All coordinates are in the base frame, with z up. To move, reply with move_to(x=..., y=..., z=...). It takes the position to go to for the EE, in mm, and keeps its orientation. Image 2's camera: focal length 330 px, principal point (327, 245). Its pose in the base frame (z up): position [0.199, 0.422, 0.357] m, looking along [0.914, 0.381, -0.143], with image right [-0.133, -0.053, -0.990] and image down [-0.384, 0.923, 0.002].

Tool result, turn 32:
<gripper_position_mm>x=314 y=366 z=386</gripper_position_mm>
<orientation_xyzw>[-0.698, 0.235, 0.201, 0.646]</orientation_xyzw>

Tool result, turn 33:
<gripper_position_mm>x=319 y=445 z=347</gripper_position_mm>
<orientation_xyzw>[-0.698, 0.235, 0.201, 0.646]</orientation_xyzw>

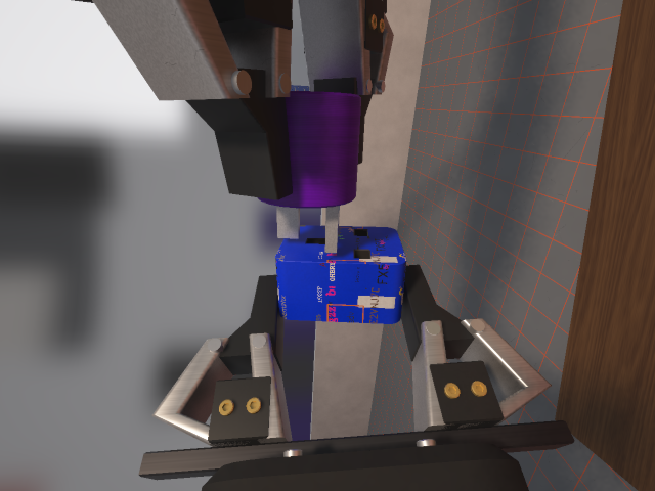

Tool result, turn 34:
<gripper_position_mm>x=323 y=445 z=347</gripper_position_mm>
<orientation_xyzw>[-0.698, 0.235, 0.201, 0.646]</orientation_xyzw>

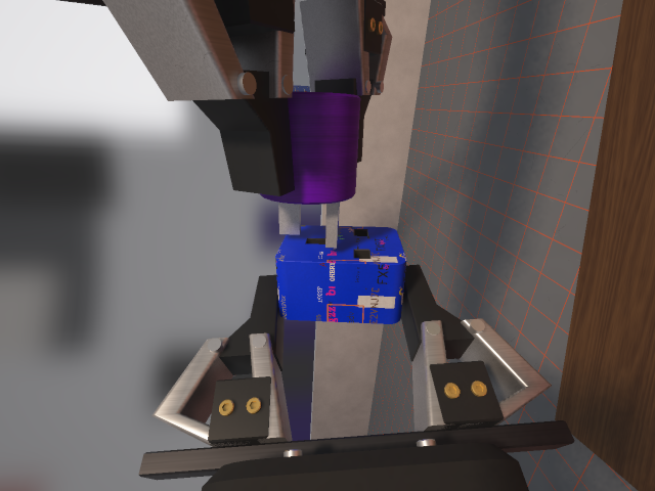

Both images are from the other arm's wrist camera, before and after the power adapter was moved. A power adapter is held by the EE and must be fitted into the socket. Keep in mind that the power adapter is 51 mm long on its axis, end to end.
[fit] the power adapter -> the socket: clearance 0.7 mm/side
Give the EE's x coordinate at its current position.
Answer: 323 mm
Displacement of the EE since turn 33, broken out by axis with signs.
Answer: x=4 y=0 z=0
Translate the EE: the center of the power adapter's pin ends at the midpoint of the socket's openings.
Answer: move_to(x=320, y=447, z=336)
